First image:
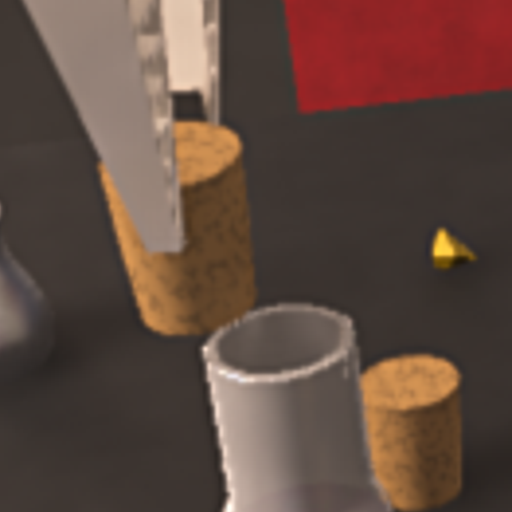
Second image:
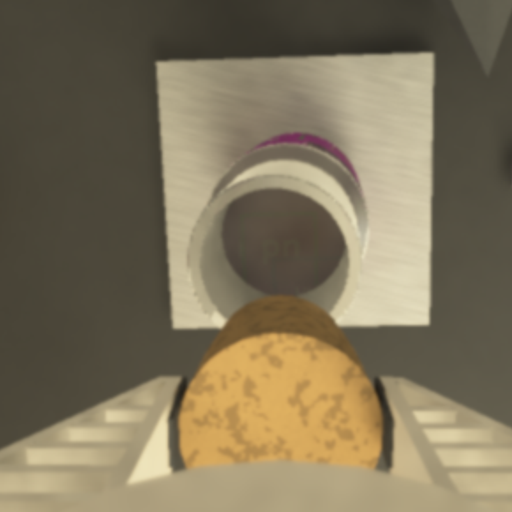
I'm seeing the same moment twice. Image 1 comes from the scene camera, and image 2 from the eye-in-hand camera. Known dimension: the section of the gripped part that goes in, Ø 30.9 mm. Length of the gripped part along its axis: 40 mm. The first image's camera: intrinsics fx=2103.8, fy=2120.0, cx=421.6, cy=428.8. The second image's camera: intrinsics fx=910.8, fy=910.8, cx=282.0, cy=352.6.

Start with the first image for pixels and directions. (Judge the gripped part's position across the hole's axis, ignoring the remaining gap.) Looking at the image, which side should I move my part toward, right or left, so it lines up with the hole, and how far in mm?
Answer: Right, 17.8 mm
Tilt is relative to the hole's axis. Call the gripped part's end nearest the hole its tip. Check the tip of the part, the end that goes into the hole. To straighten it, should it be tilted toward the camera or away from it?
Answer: Toward the camera
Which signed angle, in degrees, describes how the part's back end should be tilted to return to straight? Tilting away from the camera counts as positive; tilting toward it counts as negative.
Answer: +3°
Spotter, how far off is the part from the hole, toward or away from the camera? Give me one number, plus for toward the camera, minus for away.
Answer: -3.1 mm
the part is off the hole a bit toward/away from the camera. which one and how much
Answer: away, 3.1 mm
